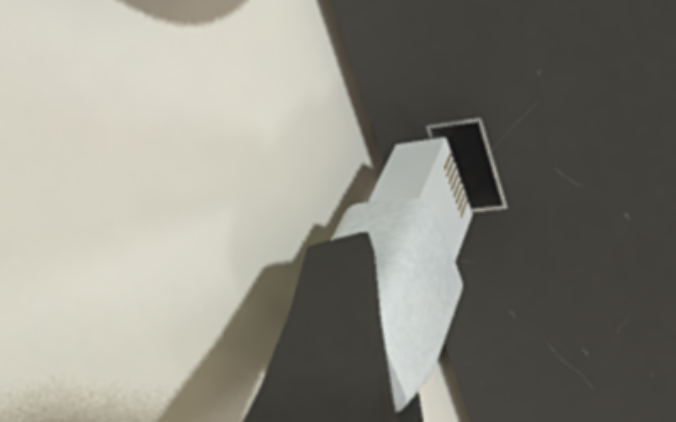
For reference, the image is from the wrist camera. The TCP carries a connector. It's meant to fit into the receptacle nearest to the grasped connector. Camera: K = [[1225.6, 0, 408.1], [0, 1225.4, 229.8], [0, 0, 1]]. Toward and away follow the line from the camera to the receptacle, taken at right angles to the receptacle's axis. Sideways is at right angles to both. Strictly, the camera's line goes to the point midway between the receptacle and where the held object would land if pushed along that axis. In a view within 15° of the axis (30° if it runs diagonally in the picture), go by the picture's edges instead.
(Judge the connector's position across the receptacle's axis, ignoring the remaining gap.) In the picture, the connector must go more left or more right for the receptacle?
More right
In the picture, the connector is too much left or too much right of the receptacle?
Too much left
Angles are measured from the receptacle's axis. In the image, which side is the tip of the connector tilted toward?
Left
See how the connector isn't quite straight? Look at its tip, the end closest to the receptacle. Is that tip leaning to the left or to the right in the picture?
Left
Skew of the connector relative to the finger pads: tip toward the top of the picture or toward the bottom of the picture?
Up
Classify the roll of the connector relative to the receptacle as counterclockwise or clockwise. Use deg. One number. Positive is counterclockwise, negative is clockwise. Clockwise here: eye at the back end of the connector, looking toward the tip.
-1.8
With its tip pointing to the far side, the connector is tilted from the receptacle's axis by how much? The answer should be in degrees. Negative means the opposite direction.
-1.3
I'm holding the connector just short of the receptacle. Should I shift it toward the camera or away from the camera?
I should shift it toward the camera.
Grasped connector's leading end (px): [435, 179]
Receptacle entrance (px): [467, 167]
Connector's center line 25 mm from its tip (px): [381, 304]
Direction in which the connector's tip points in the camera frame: [0.25, -0.58, 0.77]
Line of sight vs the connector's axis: 36.8 deg
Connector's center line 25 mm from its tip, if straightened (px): [352, 279]
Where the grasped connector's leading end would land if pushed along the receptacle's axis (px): [445, 166]
